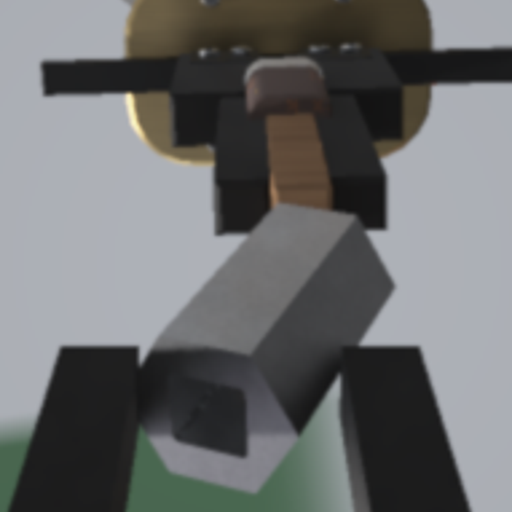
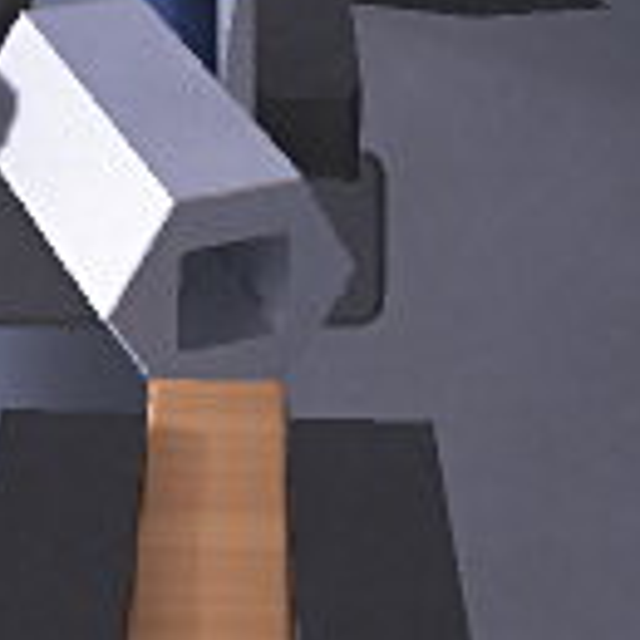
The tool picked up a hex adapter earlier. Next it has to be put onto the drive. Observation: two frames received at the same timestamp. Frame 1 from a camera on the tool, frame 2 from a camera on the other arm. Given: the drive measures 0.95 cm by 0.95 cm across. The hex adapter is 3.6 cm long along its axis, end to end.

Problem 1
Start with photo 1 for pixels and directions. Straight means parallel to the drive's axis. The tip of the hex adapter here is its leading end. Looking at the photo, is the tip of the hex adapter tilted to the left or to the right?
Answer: To the right.
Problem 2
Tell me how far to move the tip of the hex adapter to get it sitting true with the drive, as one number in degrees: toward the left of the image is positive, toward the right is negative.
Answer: 25°
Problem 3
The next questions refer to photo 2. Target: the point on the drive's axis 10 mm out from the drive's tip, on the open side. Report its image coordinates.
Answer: (218, 380)
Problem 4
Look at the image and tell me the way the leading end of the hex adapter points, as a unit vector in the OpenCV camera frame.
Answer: [0.42, 0.49, -0.76]
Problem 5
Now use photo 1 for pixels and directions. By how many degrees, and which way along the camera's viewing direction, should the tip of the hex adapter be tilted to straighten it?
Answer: 7° away from the camera
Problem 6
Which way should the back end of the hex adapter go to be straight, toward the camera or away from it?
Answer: Toward the camera, by 7°.
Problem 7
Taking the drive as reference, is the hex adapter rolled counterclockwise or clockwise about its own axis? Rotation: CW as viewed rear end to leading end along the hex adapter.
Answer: clockwise
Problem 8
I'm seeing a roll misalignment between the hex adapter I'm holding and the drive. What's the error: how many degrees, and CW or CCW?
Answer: 2° CW
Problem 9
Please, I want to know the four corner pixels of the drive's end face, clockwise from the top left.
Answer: (276, 190), (327, 189), (327, 237), (277, 239)
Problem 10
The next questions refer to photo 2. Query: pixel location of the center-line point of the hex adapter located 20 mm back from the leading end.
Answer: (143, 178)
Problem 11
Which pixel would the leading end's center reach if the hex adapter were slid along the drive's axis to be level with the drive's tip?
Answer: (231, 435)
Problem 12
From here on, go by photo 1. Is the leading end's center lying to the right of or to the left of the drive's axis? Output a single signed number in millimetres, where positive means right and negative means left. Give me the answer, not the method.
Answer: +1
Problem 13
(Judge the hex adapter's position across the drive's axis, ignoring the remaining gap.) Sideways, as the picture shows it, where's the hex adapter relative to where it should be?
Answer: Too far right
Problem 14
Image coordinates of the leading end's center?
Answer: (318, 271)
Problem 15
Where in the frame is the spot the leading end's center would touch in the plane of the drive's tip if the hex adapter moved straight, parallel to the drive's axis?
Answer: (308, 215)
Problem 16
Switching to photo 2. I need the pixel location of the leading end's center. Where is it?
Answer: (234, 292)
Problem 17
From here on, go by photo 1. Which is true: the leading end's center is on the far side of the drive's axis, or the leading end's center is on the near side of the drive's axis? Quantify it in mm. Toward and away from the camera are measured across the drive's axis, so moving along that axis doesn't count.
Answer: 0 mm
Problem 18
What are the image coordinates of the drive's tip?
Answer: (302, 214)
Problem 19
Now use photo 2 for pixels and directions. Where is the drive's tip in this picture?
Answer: (217, 437)
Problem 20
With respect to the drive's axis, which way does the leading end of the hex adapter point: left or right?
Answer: right
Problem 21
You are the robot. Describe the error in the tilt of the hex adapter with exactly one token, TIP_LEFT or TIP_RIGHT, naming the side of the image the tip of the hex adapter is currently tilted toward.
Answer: TIP_RIGHT
